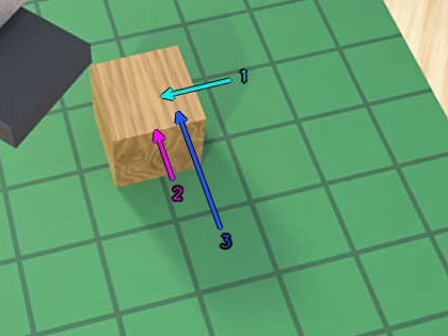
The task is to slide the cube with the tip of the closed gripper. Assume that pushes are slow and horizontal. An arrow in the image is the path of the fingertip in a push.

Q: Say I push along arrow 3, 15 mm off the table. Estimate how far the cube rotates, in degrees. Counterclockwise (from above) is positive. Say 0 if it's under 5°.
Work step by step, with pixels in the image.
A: The push goes from (220, 227) to (178, 113).
In the image, it goes mostly up.
The center of mass is at (146, 117). Projected to the push's height, it's at (146, 122).
The push's line passes right of the center of mass.
Pushing up, right of the center of mass, turns it counterclockwise.
Answer: 40
